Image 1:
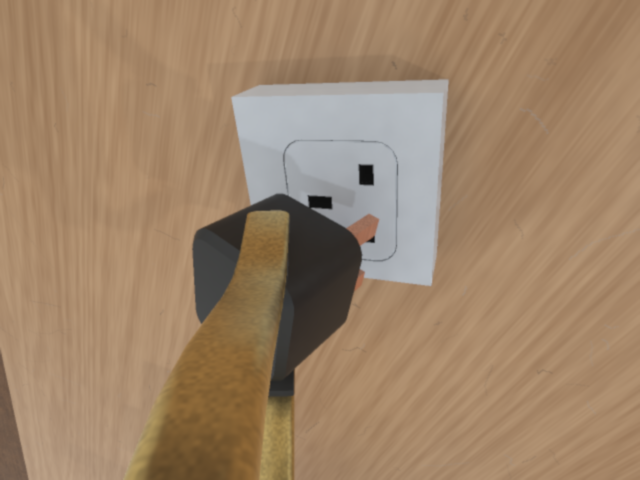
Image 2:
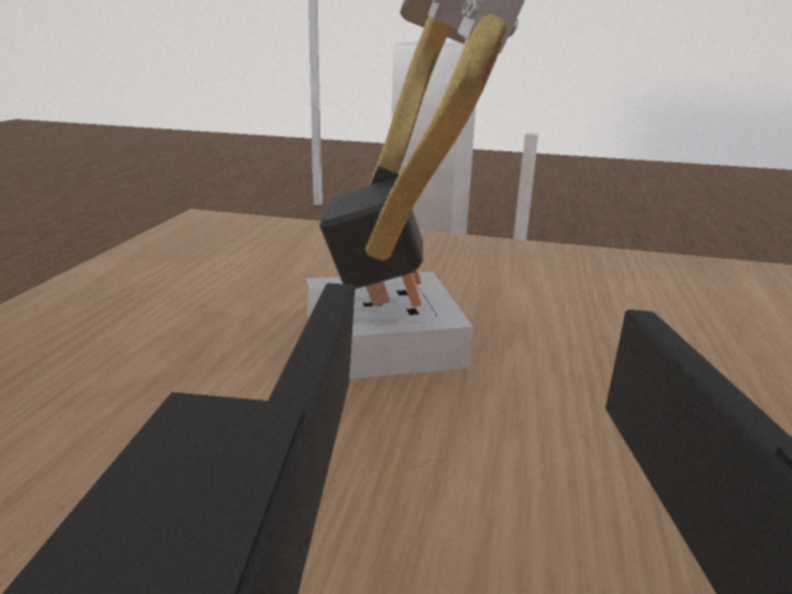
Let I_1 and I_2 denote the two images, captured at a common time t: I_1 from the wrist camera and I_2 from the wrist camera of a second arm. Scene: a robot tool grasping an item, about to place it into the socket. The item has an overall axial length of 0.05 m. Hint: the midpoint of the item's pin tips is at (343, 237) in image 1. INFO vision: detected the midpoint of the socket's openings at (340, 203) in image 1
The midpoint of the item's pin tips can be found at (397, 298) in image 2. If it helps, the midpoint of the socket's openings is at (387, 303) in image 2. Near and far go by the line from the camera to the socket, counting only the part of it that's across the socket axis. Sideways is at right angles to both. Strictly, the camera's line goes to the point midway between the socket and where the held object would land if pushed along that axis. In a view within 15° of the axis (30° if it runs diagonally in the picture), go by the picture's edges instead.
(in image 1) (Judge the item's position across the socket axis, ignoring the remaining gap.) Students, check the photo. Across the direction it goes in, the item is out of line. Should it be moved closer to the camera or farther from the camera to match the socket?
Closer

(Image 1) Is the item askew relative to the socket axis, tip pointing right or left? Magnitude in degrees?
Right, 18 deg

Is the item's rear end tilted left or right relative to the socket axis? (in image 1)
Left

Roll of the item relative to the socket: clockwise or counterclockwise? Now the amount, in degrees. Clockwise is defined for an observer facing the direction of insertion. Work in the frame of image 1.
Clockwise, 15 deg

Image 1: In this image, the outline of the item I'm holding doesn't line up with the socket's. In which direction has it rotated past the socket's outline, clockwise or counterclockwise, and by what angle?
Clockwise, 15°.
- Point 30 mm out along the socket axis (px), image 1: (311, 247)
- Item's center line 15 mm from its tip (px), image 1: (316, 256)
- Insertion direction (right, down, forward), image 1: [0.32, -0.49, 0.81]
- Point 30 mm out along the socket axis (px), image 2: (389, 243)
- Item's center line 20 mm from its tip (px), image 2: (383, 260)
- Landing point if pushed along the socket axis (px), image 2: (397, 311)
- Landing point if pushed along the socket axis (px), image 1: (348, 228)

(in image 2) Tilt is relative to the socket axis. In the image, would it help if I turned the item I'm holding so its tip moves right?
No

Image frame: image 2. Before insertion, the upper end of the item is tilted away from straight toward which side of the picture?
Left
